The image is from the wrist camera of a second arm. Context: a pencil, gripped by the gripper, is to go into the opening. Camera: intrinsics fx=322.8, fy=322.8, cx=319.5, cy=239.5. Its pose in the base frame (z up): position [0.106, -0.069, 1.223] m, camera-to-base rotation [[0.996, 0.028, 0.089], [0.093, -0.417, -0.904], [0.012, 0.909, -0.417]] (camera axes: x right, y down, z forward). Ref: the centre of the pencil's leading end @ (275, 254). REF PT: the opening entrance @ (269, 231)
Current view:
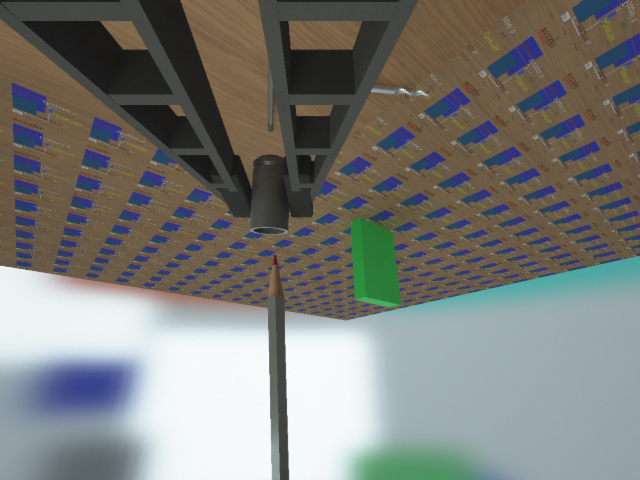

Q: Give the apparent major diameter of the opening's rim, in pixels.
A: 32 px
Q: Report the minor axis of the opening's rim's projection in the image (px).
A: 6 px
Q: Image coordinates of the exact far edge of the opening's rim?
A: (269, 234)
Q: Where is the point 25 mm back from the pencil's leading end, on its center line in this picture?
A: (276, 314)
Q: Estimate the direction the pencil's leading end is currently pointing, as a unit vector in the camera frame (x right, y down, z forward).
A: [-0.04, -0.99, 0.11]
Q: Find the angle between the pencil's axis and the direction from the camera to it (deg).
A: 86 deg
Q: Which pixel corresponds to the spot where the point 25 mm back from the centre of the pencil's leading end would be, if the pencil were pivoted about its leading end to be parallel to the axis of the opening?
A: (272, 314)
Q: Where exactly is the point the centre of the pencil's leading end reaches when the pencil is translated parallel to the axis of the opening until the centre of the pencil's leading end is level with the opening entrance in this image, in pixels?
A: (275, 232)
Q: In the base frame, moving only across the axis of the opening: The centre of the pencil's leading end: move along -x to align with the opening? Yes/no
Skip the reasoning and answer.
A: yes
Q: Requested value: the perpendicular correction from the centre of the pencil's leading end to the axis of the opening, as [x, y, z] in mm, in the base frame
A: [-2.7, 2.2, 0.6]
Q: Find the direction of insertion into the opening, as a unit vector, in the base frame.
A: [0.00, 0.26, -0.97]
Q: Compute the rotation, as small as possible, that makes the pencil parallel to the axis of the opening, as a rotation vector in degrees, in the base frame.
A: [-3, -3, -1]
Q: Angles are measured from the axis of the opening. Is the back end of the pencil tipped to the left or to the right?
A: right
